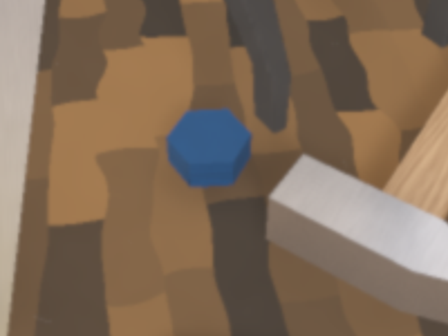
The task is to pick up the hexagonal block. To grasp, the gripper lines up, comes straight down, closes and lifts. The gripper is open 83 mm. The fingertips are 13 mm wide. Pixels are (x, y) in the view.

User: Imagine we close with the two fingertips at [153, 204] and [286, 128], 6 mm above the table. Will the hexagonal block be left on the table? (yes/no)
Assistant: no
